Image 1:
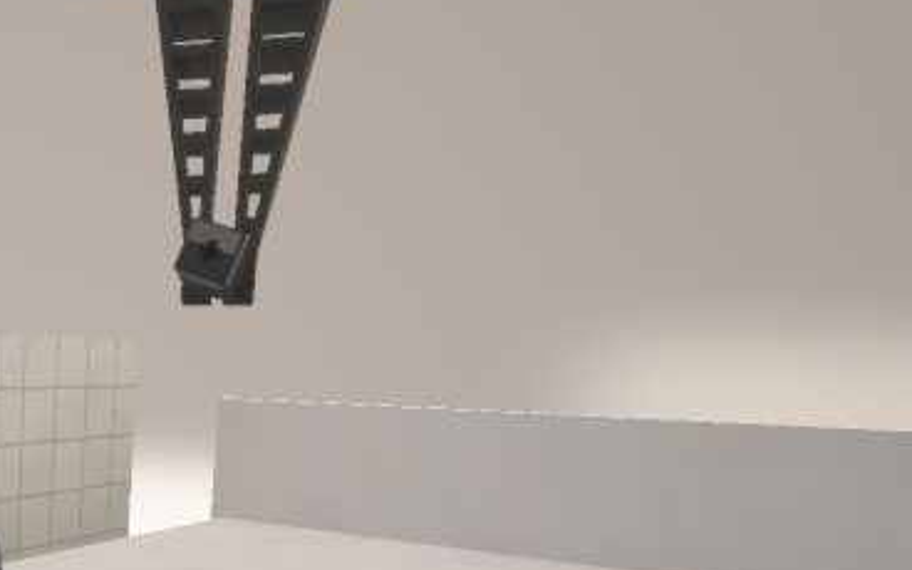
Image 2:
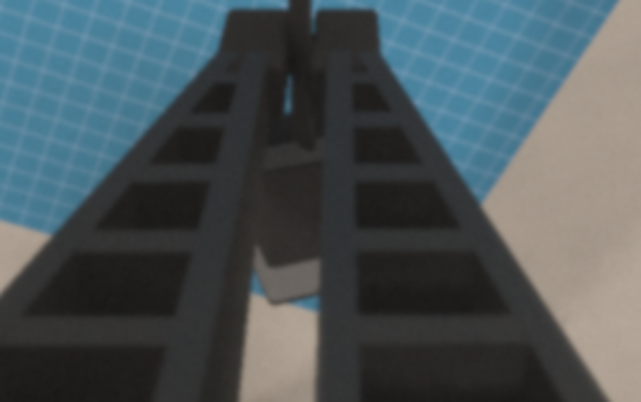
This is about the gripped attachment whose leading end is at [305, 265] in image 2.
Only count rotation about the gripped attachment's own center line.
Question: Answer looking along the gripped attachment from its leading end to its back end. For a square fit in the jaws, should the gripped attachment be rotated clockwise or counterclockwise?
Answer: counterclockwise

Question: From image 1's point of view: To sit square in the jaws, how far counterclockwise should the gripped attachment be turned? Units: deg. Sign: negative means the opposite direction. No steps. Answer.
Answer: 19

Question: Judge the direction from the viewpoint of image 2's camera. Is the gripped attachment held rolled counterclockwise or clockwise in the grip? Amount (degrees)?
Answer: counterclockwise, 19°

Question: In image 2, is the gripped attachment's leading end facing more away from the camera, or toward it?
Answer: away

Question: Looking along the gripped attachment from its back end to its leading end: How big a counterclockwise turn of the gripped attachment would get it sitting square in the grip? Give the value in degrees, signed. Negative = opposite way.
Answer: -19

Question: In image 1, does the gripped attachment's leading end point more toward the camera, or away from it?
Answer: toward
